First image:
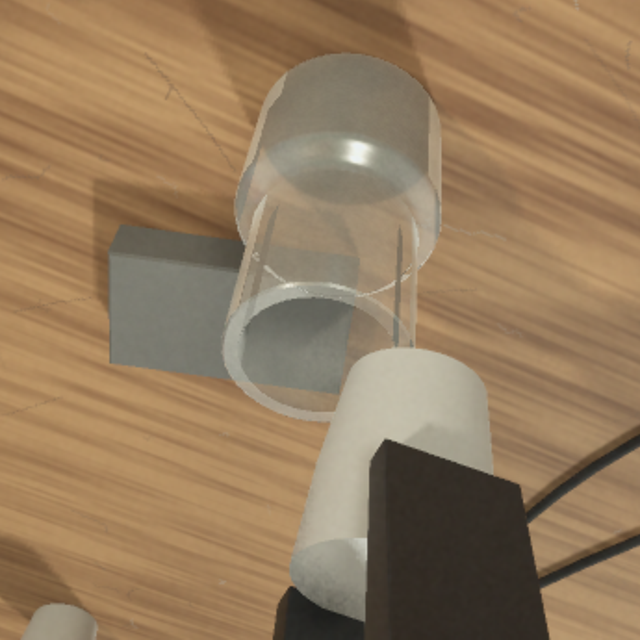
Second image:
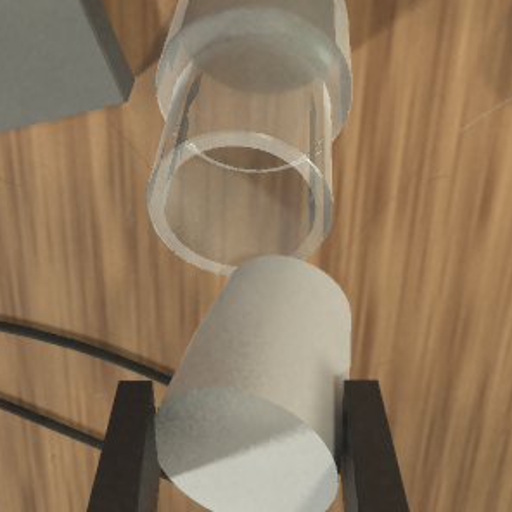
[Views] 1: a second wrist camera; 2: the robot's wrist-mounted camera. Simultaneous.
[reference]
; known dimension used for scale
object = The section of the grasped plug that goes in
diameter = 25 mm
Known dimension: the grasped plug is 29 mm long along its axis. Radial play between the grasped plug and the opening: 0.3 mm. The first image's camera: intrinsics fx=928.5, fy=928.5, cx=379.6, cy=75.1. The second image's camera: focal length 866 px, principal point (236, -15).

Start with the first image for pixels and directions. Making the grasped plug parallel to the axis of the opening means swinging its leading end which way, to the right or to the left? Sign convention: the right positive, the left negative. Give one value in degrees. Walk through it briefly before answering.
Leading end at (416, 390)
10 mm back along its center line: (408, 452)
If it were straight, that would be at (415, 445)
The difference has a component of 6.0 px to the left
At about 7.04 px/mm, that's 6.0 / 7.04 = 0.9 mm
Its rear end leans asin(0.9 / 10) = 5° that way, so its leading end points to the right
Final answer: -5
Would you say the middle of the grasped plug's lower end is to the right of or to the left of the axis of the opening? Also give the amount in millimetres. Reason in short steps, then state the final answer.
Leading end at (416, 390), opening at (317, 357)
Gap along the axis ≈ 7.4 mm
Pushed straight in, it lands at (417, 352)
Its miss has a component of 99.3 px to the right
Scale that way ≈ 6.3 px/mm
Offset = 99.3 / 6.3 = 15.8 mm
Final answer: 15.8 mm right
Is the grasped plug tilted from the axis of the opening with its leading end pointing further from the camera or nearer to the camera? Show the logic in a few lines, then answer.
Leading end at (416, 390)
10 mm back along its center line: (408, 452)
If it were straight, that would be at (415, 445)
The difference has a component of 7.8 px further from the camera
At about 4.7 px/mm, that's 7.8 / 4.7 = 1.7 mm
Its rear end leans asin(1.7 / 10) = 10° that way, so its leading end points nearer to the camera
Final answer: nearer
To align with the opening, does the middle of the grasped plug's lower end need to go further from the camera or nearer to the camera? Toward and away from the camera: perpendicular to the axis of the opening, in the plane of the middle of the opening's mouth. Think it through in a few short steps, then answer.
The first image: leading end at (416, 390), opening at (317, 357)
The second image: leading end at (287, 306), opening at (238, 208)
Let g be the gap along the axis, d the offset away from the first image's camera, and s the offset to the right in the first image
s ≈ 15.8 mm
In the first image it looks 2.8 mm out along the axis: 0.73 g + 0.68 d - 0.05 s = 2.8
In the second image it looks 9.8 mm across the axis (right is positive): -0.89 d + 0.46 s = 9.8
Solving: g = 7.6 mm, d = -2.8 mm
Final answer: further
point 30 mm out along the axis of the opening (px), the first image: (292, 530)
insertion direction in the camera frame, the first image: [0.05, -0.50, 0.87]
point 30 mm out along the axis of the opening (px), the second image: (220, 356)
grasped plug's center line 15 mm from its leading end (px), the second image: (265, 379)
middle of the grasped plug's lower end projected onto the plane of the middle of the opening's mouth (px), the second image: (288, 273)
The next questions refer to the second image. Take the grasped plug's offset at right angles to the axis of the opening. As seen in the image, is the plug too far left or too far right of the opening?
Too far right
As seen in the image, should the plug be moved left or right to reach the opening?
Left
